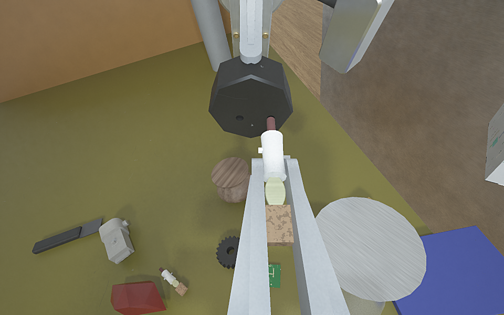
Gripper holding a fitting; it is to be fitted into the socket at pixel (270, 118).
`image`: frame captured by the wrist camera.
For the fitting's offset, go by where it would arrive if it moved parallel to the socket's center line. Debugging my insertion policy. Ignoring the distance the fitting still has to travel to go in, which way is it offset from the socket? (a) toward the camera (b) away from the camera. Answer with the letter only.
a
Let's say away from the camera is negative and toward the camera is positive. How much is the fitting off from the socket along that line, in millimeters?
+16 mm
